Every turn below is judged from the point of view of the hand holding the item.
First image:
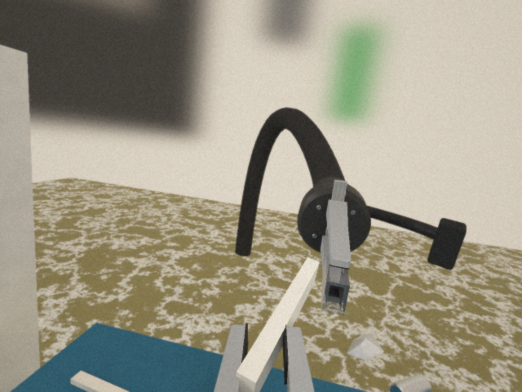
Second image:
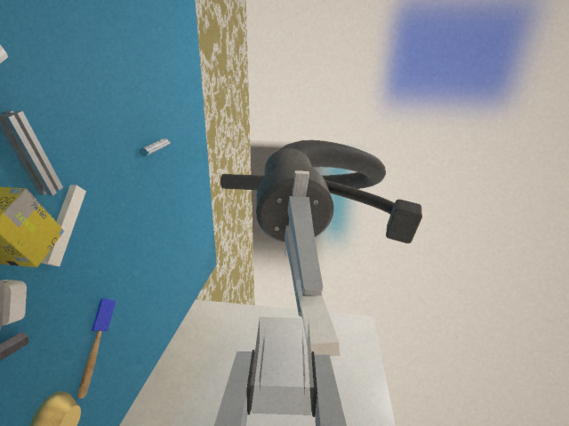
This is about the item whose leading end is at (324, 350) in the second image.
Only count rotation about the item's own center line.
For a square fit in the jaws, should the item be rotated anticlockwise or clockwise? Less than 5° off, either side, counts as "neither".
anticlockwise
